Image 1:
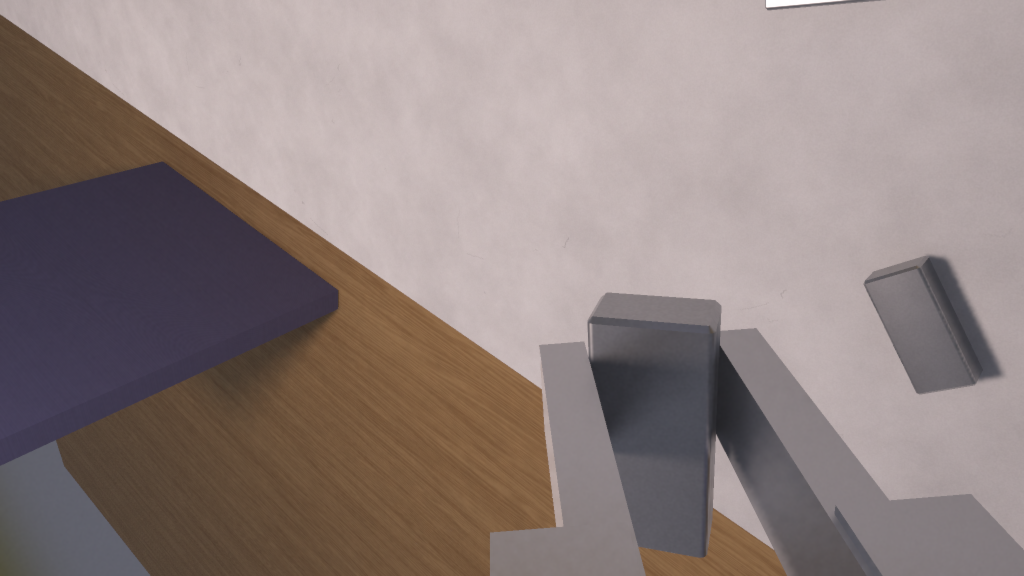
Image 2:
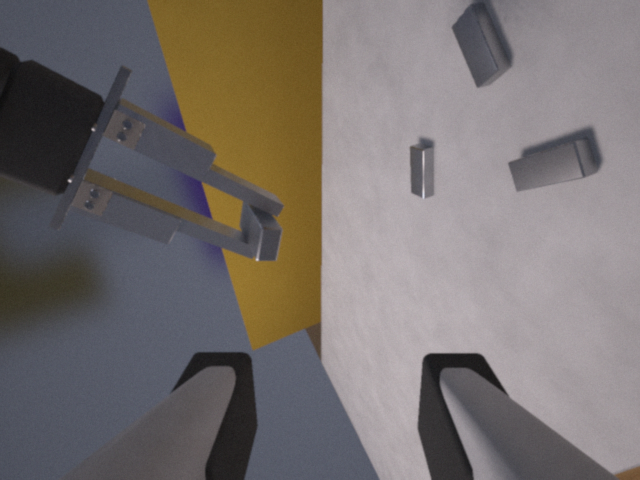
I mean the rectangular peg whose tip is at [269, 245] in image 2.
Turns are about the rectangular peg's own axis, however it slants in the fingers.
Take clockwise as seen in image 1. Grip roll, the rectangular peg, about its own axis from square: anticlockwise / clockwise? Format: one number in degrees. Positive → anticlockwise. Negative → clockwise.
-21

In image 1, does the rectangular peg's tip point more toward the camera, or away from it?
Away
